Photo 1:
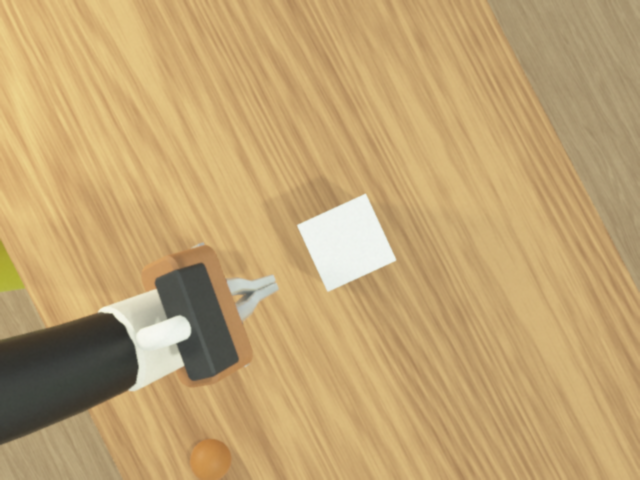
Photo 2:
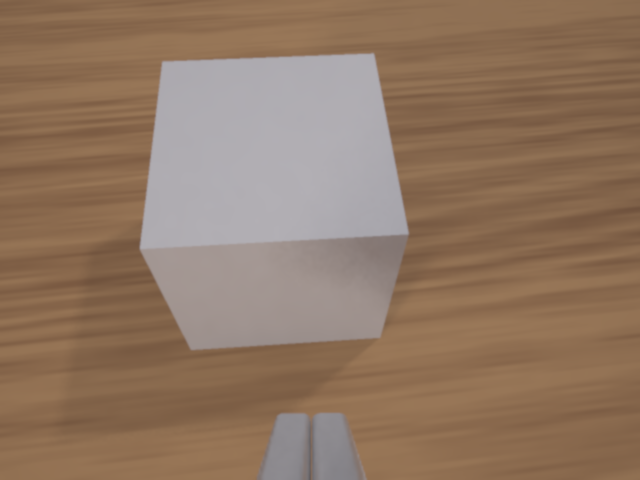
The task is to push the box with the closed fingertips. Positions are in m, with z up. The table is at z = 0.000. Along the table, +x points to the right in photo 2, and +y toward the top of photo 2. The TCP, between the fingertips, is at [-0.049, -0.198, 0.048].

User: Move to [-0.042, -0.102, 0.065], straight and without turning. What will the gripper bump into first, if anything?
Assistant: The box

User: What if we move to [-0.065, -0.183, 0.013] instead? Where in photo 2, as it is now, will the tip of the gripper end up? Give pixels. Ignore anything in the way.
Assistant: [251, 425]

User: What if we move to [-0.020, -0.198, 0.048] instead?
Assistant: [453, 454]

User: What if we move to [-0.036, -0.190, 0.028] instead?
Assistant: [363, 438]

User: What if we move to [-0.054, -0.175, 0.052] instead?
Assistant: [289, 343]
